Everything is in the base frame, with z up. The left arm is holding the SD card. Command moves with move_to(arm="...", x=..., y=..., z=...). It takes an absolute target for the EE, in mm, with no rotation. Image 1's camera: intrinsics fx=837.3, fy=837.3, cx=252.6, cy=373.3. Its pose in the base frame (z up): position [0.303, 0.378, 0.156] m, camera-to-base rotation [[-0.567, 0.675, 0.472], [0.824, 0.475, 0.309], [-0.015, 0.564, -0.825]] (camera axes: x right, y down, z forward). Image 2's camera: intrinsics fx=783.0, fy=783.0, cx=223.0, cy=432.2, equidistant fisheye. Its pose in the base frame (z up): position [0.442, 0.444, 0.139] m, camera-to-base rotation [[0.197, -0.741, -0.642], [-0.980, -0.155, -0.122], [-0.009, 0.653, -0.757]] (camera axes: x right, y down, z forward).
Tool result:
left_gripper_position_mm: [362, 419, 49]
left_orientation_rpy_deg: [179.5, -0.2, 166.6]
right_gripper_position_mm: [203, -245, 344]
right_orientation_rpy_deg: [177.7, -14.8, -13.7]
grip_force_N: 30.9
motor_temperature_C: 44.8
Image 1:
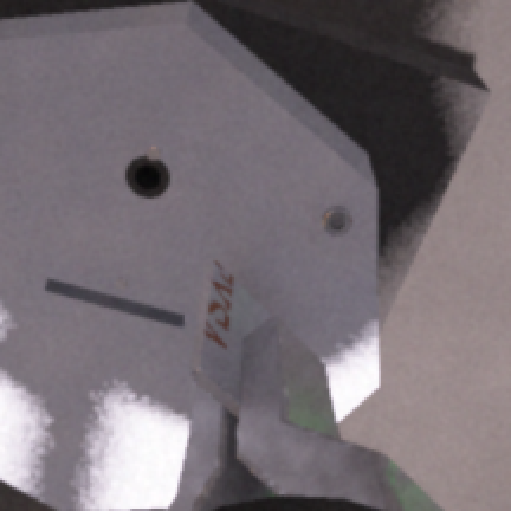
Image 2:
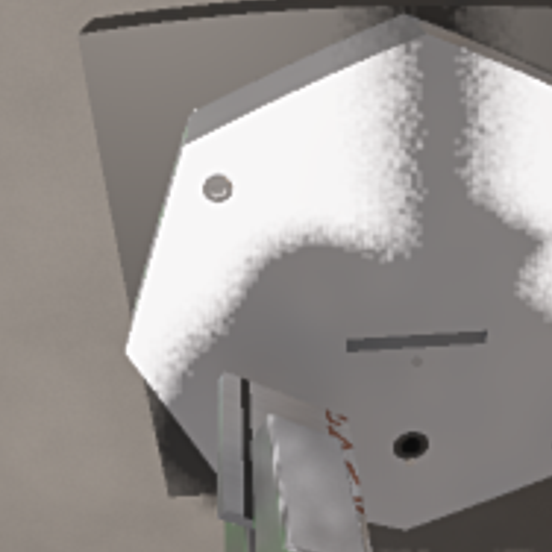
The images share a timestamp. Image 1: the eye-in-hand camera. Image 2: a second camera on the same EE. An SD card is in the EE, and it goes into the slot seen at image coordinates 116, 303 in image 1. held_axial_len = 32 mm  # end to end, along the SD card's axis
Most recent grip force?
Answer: 30.9 N
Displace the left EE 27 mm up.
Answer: move_to(arm="left", x=362, y=419, z=76)
